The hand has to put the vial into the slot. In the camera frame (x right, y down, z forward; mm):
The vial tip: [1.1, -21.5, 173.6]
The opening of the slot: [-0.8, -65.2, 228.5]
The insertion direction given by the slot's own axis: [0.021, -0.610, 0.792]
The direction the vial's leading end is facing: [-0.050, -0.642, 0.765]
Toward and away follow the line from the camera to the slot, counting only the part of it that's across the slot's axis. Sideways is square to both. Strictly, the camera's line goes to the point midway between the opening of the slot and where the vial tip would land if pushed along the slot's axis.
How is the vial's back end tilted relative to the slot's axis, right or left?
right
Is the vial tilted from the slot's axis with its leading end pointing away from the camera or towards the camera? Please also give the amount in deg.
towards, 2°
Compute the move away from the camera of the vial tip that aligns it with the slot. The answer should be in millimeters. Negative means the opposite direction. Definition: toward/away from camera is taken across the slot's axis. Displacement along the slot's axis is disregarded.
-1.0
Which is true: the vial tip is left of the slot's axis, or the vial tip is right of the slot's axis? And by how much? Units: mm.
right, 3.4 mm
